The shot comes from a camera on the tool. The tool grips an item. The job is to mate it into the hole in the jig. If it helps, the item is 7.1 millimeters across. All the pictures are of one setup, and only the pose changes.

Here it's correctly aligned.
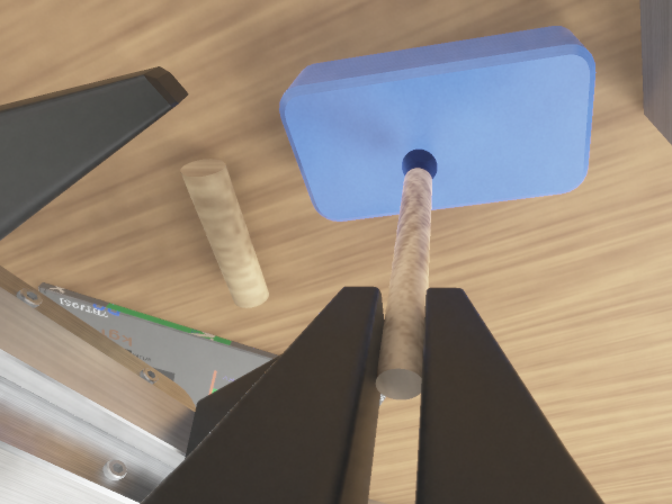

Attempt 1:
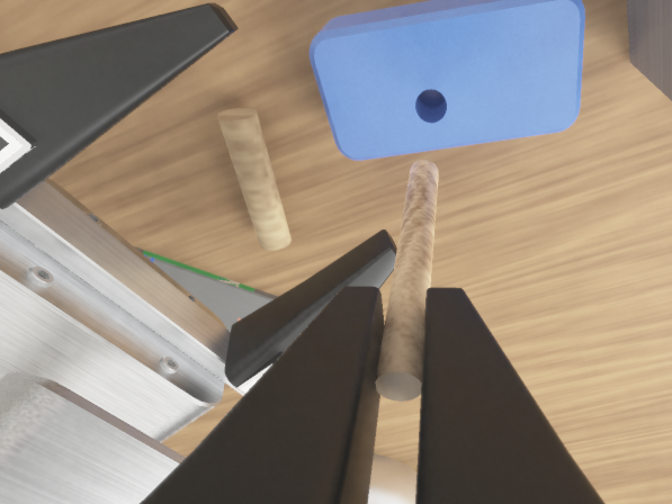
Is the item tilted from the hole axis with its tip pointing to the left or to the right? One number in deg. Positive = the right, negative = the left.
1

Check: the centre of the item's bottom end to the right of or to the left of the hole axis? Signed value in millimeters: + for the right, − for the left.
-0.6
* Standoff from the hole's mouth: 37.7 mm

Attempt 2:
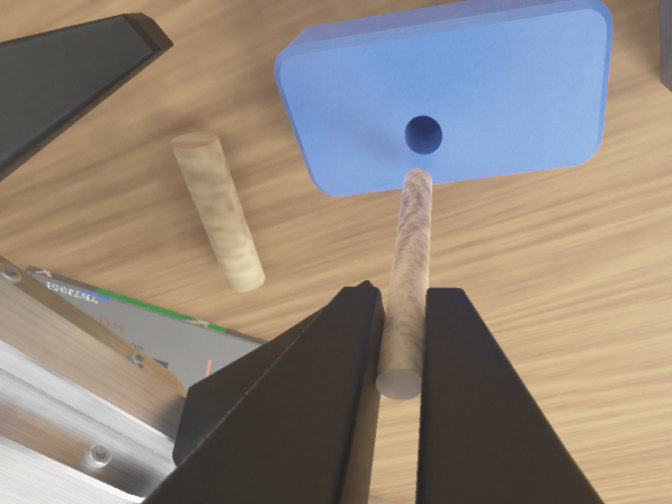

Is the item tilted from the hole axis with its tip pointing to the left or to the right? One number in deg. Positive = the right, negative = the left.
0

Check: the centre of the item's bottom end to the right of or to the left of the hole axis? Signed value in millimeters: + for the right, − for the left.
-0.3
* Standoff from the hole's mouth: 7.2 mm

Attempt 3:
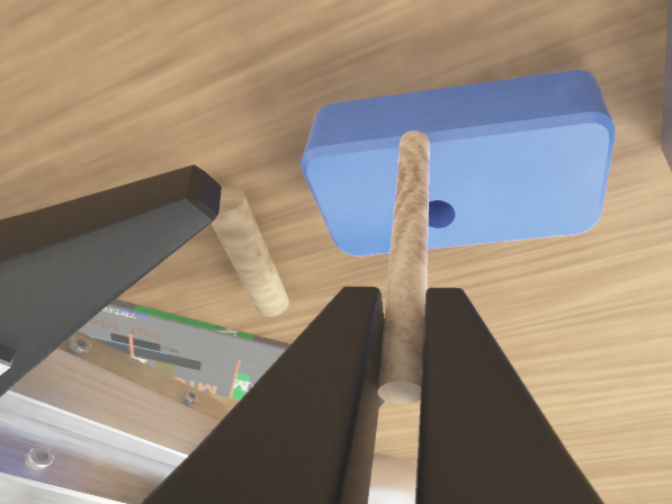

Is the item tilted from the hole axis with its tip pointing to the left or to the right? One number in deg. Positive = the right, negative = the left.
-1

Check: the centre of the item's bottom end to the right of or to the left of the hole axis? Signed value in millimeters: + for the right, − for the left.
-6.5
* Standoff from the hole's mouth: 0.2 mm

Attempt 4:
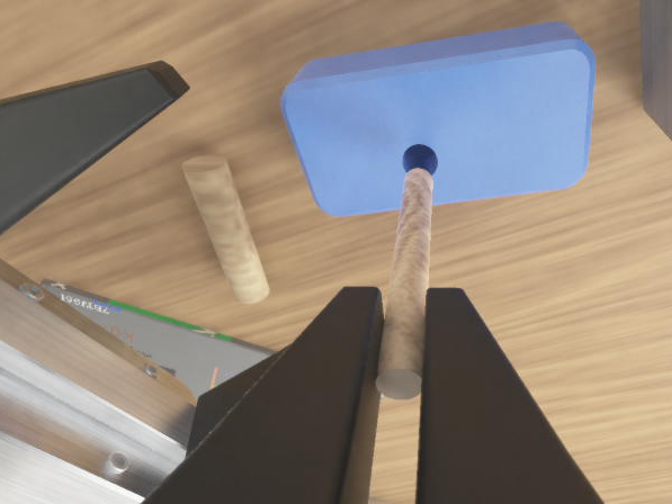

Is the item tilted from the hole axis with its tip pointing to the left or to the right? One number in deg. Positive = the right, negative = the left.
0

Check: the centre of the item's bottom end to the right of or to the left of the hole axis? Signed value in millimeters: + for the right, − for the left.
0.1
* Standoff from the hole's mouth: 10.2 mm

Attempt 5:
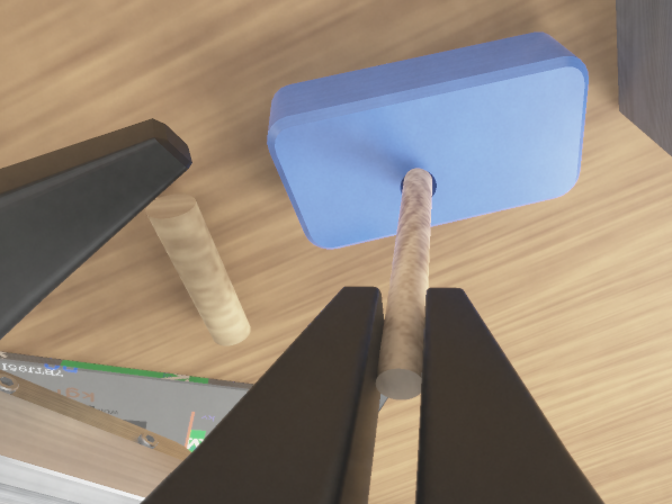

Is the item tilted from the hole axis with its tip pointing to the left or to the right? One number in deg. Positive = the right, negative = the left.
10
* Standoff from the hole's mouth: 1.7 mm

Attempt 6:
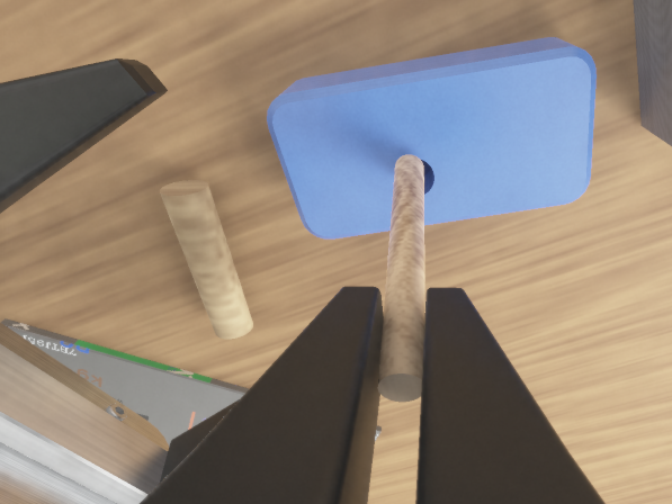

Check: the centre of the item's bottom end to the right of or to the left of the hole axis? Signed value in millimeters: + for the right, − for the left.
-1.6
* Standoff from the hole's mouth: 1.2 mm

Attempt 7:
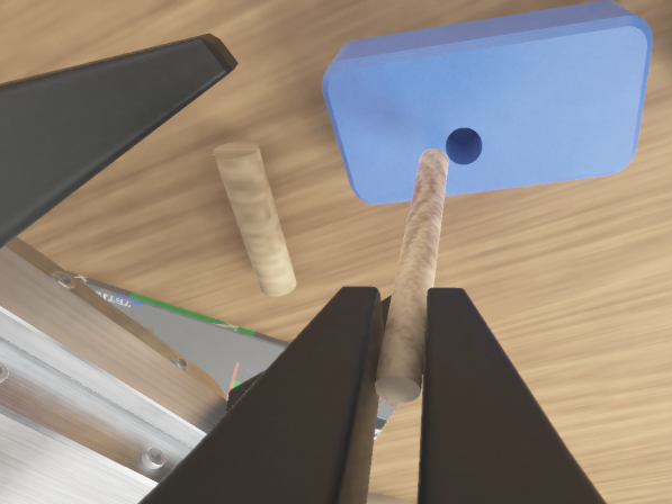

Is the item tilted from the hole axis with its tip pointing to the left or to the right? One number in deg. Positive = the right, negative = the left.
4

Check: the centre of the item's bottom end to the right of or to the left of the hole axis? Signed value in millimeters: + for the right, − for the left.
-7.5
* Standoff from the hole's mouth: 8.9 mm
